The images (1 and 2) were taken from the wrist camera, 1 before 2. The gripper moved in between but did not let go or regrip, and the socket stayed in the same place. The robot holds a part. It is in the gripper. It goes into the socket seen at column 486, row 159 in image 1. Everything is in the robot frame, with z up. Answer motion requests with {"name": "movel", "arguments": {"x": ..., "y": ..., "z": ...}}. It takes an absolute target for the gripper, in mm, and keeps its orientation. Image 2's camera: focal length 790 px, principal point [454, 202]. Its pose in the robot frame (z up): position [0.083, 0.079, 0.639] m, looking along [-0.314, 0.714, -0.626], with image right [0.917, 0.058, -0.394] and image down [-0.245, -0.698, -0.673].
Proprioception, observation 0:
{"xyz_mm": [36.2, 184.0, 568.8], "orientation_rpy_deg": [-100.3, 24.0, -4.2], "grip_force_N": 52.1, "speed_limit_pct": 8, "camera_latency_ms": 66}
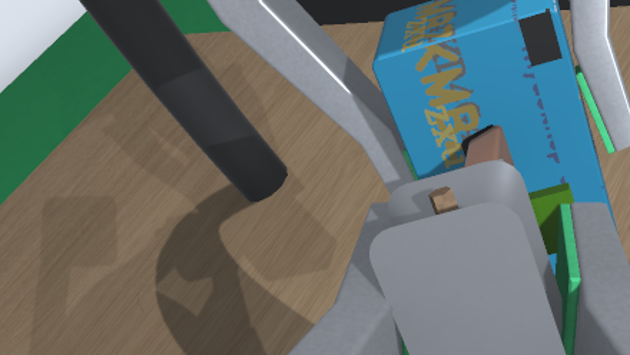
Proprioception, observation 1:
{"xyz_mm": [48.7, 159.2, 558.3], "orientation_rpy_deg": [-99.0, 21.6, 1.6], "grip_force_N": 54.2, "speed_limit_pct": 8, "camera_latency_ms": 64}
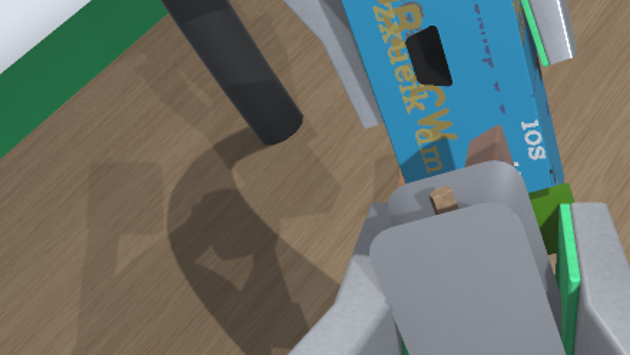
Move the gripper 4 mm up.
{"name": "movel", "arguments": {"x": 48.7, "y": 159.2, "z": 562.3}}
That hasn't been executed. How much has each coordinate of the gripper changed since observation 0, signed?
[12.5, -24.8, -10.5]
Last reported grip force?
54.2 N
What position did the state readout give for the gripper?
[48.7, 159.2, 558.3]
